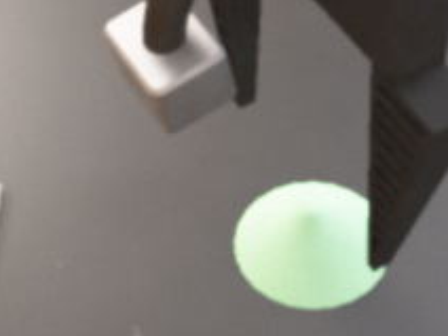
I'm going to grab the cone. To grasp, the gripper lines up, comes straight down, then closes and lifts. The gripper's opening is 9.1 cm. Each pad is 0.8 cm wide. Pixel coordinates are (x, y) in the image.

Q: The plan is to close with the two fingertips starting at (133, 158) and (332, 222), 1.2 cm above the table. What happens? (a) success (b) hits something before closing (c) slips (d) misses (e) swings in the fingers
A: b
